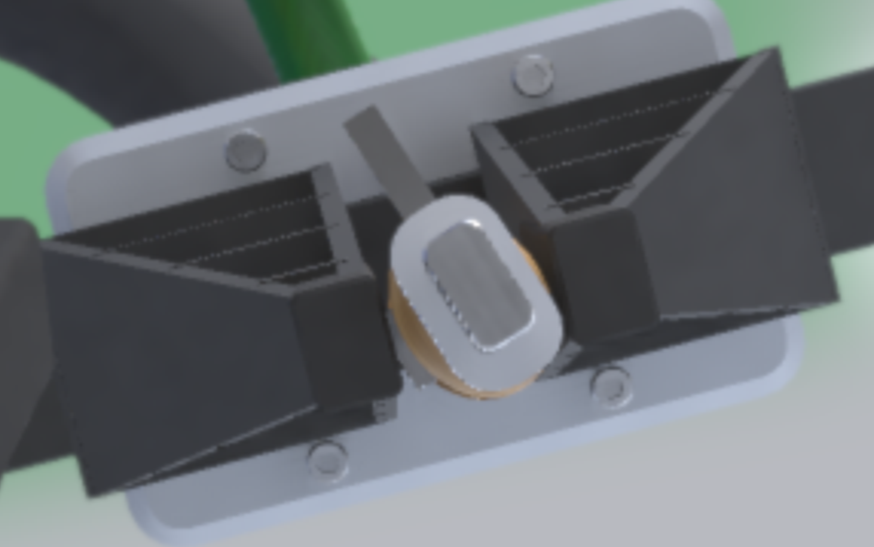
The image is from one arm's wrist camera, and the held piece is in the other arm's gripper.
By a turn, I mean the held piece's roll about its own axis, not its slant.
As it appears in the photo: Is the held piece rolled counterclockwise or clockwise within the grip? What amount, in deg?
Counterclockwise, 18°

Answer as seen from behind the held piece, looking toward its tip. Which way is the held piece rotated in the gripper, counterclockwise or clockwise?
Clockwise
